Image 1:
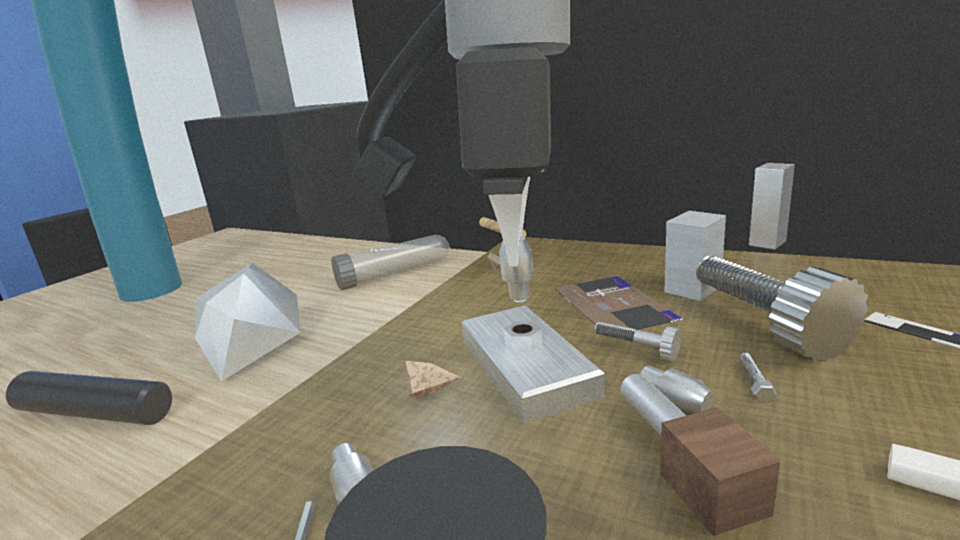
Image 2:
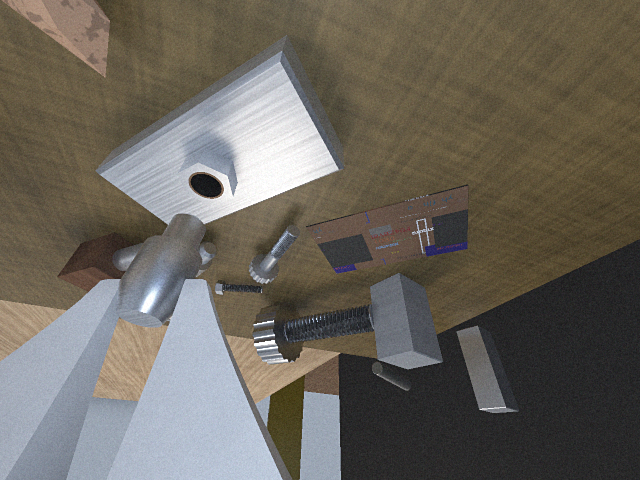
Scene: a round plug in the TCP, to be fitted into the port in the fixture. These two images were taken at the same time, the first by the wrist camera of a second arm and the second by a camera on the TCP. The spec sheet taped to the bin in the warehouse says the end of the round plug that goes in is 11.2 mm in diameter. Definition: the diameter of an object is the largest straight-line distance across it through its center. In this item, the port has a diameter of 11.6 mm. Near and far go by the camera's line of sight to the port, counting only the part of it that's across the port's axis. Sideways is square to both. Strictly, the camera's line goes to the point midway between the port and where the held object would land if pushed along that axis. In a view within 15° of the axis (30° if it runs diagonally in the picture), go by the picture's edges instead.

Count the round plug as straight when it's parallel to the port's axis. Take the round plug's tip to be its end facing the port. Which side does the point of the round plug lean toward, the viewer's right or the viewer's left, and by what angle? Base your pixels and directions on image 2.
The viewer's right, 4°
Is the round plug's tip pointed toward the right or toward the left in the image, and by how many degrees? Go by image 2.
Toward the right, 4°
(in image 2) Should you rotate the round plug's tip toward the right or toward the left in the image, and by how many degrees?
Toward the left, 4°
